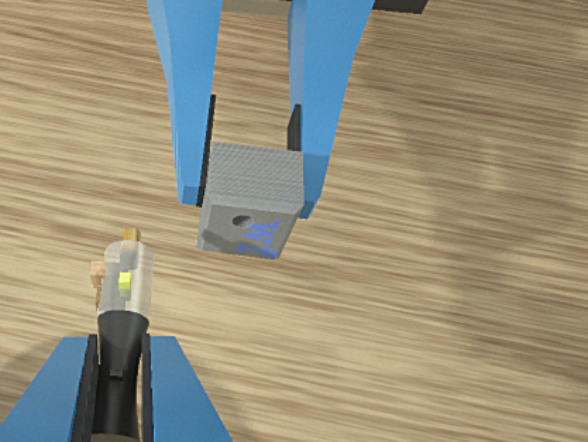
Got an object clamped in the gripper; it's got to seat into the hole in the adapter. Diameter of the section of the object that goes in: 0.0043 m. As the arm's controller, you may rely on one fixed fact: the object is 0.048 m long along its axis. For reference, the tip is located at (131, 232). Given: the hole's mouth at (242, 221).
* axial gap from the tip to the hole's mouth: 1.03 cm
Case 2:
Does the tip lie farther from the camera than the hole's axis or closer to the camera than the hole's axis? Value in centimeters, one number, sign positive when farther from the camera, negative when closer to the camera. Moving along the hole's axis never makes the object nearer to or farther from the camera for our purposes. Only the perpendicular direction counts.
-0.45
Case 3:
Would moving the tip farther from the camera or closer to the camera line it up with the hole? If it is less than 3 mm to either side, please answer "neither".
farther
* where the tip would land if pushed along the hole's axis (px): (138, 198)
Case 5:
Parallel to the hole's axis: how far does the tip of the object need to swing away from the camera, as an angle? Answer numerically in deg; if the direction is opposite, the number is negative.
0
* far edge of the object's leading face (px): (132, 238)
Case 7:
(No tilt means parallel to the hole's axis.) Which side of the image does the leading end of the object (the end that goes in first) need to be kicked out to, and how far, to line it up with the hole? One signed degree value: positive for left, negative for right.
-4°
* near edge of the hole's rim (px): (244, 215)
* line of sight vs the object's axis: 55°
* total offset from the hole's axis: 2.62 cm
